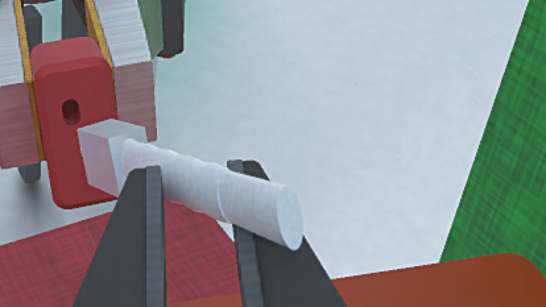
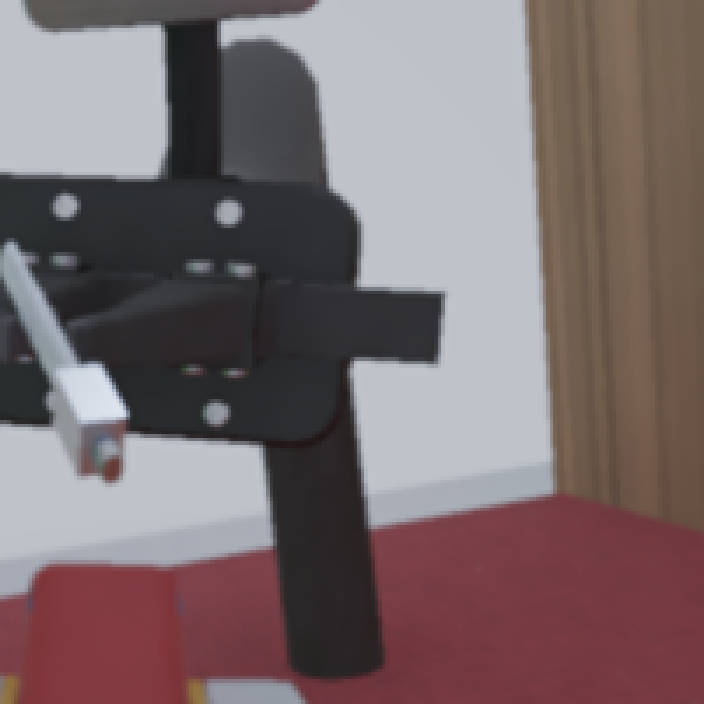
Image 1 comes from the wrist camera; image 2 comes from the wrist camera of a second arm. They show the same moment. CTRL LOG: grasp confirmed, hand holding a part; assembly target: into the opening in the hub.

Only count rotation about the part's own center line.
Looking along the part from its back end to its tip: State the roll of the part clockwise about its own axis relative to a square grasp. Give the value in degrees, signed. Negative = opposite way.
-7.7
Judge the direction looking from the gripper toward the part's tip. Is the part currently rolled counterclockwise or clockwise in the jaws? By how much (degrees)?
counterclockwise, 7.7°
